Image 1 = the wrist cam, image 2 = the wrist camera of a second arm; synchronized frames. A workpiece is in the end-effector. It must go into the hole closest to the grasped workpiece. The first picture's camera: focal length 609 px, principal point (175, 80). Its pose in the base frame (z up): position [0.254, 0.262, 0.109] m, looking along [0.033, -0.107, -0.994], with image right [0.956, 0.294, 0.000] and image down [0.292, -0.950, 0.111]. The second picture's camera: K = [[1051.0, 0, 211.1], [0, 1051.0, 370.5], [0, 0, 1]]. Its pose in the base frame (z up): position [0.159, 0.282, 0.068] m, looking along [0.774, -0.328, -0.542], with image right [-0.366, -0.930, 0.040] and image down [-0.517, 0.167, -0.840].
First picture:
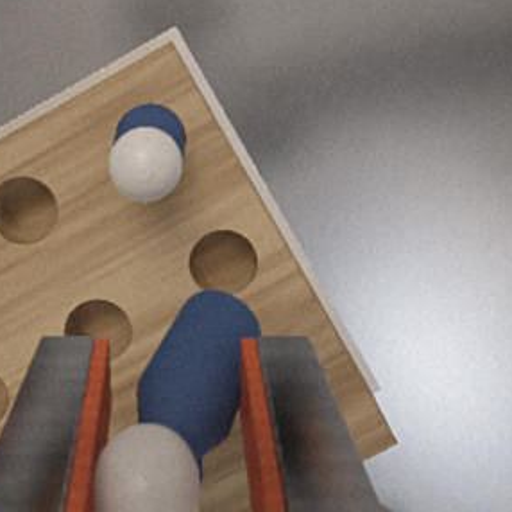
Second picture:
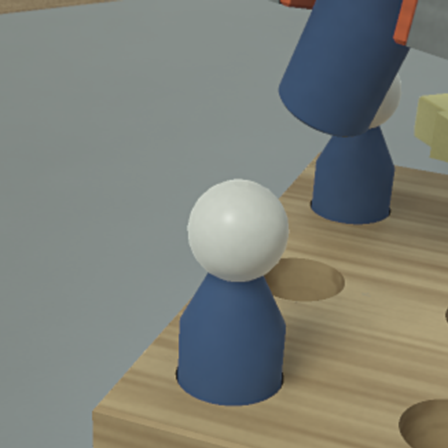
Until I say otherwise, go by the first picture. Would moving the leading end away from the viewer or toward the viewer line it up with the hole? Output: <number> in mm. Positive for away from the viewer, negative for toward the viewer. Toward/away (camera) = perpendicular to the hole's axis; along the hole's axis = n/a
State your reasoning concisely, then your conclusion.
The first picture: leading end at (220, 327), hole at (223, 263)
The second picture: leading end at (322, 108), hole at (298, 278)
Let g be the gap along the axis, d the offset away from the first picture's camera, and s the offset to the right in the first picture
s ≈ -2.2 mm
In the first picture it looks 8.7 mm out along the axis: 0.4 g + 0.92 d + 0.02 s = 8.7
In the second picture it looks 21.5 mm out along the axis: 0.89 g + 0.38 d + 0.27 s = 21.5
Solving: g = 25.5 mm, d = -1.6 mm
Final answer: +1.6
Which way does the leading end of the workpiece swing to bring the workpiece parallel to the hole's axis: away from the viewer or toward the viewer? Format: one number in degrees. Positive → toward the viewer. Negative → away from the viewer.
-3
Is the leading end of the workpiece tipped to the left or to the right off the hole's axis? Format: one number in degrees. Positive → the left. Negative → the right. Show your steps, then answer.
Leading end at (220, 327)
30 mm back along its center line: (140, 497)
If it were straight, that would be at (242, 484)
The difference has a component of 105.3 px to the left
At about 9.98 px/mm, that's 105.3 / 9.98 = 10.6 mm
Its tail end leans asin(10.6 / 30) = 21° that way, so its leading end points to the right
Final answer: -21
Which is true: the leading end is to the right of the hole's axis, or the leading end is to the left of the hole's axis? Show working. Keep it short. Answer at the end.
Leading end at (220, 327), hole at (223, 263)
Gap along the axis ≈ 25.5 mm
Pushed straight in, it lands at (210, 257)
Its miss has a component of 11.9 px to the left
Scale that way ≈ 5.3 px/mm
Offset = 11.9 / 5.3 = 2.2 mm
Final answer: left
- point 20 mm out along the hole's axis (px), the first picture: (233, 315)
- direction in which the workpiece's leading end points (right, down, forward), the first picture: [0.34, -0.21, 0.92]
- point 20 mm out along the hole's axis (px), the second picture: (311, 143)
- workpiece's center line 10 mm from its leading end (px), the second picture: (356, 39)
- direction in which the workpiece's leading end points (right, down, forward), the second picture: [-0.33, 0.67, 0.67]
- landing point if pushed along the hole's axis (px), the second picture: (304, 287)
